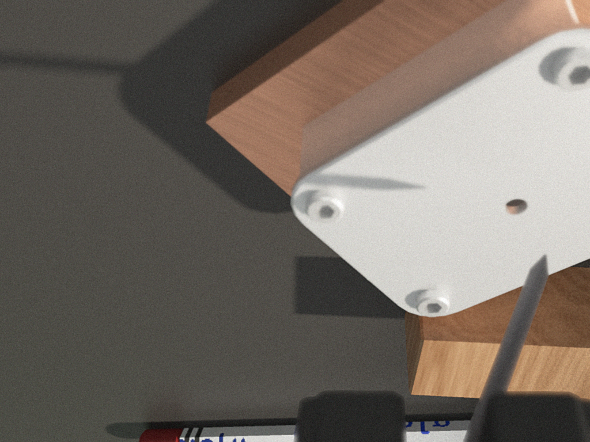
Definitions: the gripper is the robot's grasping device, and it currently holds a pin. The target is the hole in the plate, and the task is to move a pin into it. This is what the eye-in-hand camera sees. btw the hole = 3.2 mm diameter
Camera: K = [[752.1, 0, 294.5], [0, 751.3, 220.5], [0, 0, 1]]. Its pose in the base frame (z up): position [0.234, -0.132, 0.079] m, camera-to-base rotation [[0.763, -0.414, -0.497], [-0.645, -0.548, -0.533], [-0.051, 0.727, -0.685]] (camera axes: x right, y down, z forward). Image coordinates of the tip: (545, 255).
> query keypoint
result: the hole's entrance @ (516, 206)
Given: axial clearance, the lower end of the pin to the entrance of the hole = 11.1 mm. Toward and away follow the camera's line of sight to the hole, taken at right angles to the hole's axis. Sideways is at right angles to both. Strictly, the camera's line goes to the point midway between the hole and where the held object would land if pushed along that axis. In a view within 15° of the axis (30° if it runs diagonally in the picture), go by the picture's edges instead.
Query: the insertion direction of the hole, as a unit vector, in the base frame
[0.00, 0.00, -1.00]
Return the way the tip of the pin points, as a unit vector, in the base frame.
[0.27, -0.31, -0.91]
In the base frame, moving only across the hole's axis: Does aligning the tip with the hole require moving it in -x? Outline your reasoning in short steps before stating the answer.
Move right ≈ -2.3 mm, along [0.94, -0.33, 0.00]
Move away from the camera ≈ 2.0 mm, along [-0.33, -0.94, 0.00]
x: -2.3 × 0.94 + 2.0 × -0.33 = -2.8 mm
=> yes
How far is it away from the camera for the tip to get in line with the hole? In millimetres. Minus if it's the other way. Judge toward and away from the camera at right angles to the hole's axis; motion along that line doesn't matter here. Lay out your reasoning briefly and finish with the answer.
Tip at (545, 255), hole at (516, 206)
Gap along the axis ≈ 11.1 mm
Pushed straight in, it lands at (531, 193)
Its miss has a component of 10.2 px toward the camera
Scale that way ≈ 5.01 px/mm
Offset = 10.2 / 5.01 = 2.0 mm
=> 2.0
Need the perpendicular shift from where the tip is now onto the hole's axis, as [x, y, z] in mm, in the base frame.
[-2.9, -1.1, 0.0]
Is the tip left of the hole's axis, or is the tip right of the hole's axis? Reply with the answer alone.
right
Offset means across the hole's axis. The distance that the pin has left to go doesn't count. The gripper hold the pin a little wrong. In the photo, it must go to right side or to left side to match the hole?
Left side
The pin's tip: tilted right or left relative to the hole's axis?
right
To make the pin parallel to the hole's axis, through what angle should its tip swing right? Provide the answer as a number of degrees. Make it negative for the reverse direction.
-21
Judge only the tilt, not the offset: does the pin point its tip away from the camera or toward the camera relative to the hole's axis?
away
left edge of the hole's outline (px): (504, 209)
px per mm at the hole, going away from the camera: 4.9
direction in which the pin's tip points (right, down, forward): [0.45, -0.60, 0.66]
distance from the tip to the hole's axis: 3.1 mm
